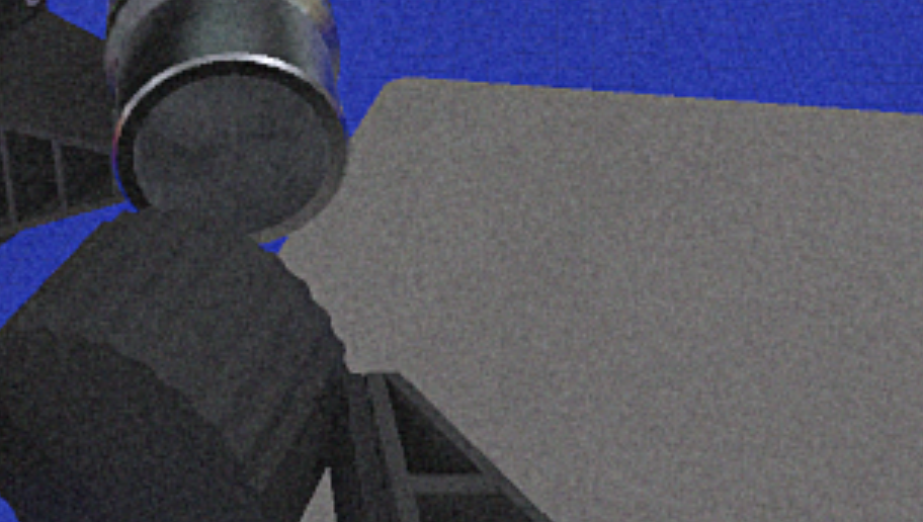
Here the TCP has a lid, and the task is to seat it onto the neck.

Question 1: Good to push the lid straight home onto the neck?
Not yet. Swing the lid's back end 29 deg to the right and 4 deg further from the camera, pivoting on its leading end. Shift the lid 4.5 mm to the right and 11.3 mm nearer to the camera. Then push it straight on.
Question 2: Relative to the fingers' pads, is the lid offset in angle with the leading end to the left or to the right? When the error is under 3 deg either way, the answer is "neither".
right
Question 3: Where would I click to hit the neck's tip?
(231, 158)
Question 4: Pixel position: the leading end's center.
(204, 341)
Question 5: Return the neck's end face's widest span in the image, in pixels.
230 px
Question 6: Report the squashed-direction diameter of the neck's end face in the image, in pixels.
187 px
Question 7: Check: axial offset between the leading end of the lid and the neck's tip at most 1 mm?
no
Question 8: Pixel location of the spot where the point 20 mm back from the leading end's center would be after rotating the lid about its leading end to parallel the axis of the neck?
(212, 501)
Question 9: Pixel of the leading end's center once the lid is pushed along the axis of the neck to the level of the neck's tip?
(199, 232)
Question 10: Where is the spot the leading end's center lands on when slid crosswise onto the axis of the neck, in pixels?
(240, 261)
